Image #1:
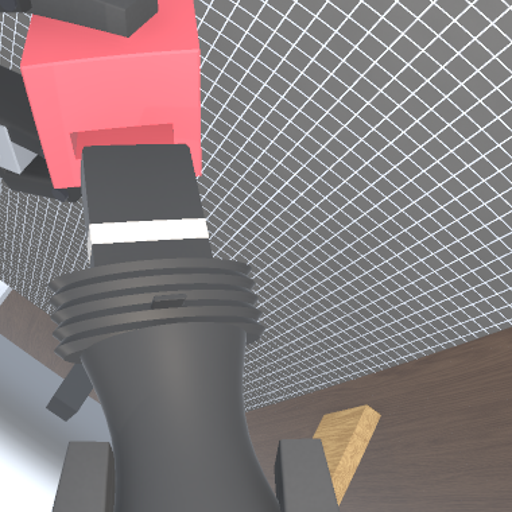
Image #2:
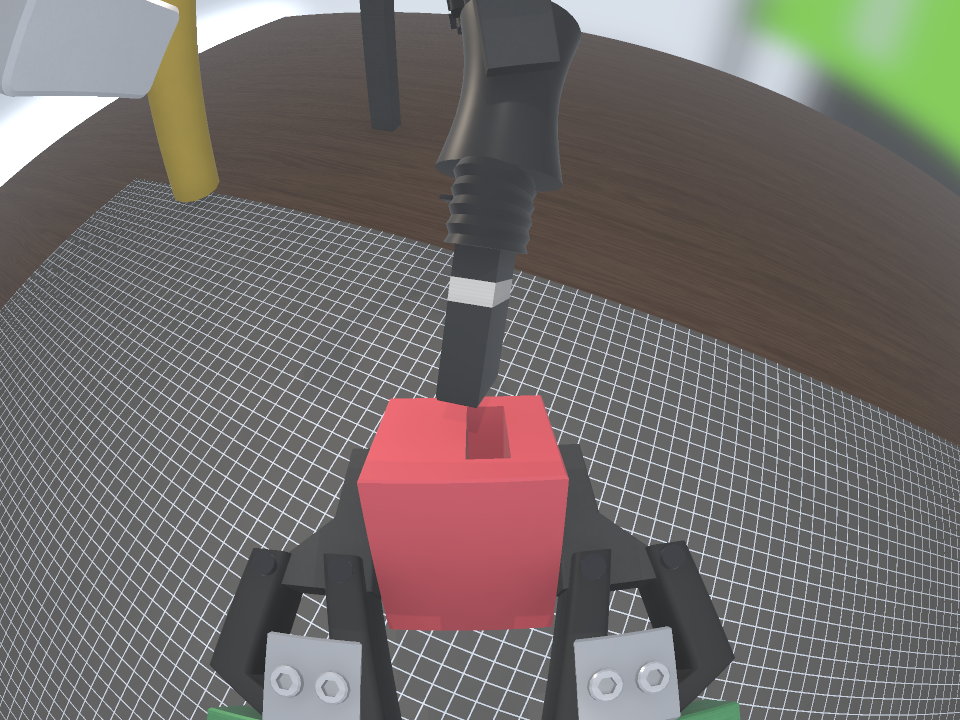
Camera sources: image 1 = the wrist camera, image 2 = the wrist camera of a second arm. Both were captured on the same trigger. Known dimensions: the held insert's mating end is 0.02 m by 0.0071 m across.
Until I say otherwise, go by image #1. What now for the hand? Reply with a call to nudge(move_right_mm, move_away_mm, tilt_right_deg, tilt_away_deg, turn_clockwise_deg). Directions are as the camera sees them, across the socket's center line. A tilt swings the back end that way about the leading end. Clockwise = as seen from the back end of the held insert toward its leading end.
nudge(-2.1, 3.2, -6, -9, -13)
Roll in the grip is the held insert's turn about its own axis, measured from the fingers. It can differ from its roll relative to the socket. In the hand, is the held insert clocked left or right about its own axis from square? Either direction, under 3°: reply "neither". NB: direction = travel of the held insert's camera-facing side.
Right
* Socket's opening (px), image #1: [122, 141]
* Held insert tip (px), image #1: [133, 155]
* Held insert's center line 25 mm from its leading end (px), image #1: [152, 273]
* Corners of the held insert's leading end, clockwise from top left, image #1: [84, 146], [186, 143], [178, 164], [82, 168]
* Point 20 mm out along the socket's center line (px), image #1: [122, 217]
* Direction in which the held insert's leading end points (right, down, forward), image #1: [-0.20, -0.92, 0.33]
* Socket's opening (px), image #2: [486, 429]
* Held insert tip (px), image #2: [469, 388]
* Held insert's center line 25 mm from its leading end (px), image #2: [488, 252]
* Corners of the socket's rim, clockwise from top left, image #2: [466, 407], [503, 406], [511, 458], [465, 459]
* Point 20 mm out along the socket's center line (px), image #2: [484, 325]
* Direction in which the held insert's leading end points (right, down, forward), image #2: [-0.14, 0.96, 0.24]
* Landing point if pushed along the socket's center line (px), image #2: [470, 424]
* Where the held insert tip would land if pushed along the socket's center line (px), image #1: [133, 129]
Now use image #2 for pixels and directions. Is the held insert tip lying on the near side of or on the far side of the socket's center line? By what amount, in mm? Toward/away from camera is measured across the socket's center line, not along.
2 mm to the far side
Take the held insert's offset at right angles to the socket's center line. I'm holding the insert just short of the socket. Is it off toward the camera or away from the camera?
It's off away from the camera.
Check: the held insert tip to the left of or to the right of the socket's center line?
Left
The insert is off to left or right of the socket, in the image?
Left
